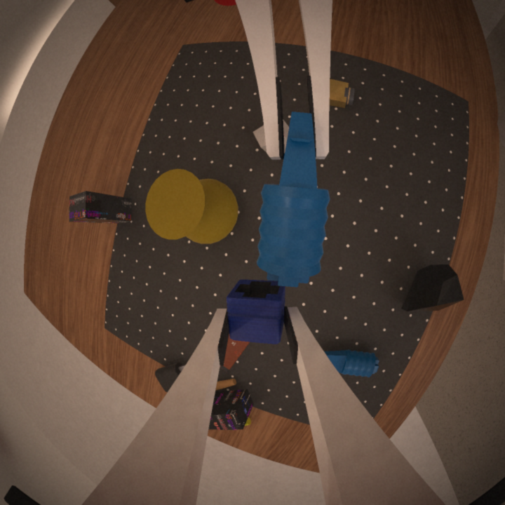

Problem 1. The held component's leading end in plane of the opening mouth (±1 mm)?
No
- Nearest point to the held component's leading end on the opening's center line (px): [257, 273]
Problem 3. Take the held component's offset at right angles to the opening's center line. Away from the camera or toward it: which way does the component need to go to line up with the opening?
away
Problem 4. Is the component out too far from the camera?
No
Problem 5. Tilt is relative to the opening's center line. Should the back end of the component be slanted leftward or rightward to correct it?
It should be slanted leftward.
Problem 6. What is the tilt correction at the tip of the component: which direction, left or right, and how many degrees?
Right, 5°
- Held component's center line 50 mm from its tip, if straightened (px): [286, 162]
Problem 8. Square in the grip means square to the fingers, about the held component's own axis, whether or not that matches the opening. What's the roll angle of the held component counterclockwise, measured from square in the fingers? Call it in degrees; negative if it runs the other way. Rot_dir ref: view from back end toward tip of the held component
5
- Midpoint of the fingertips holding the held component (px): [298, 157]
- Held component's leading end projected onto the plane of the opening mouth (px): [287, 294]
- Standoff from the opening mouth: 8.0 mm
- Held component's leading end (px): [287, 278]
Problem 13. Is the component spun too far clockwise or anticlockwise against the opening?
anticlockwise
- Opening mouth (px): [257, 288]
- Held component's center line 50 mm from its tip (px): [297, 162]
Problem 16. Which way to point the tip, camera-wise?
Toward the camera.
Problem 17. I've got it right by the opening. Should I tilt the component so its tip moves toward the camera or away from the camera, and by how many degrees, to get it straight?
Tip toward the camera, 4°
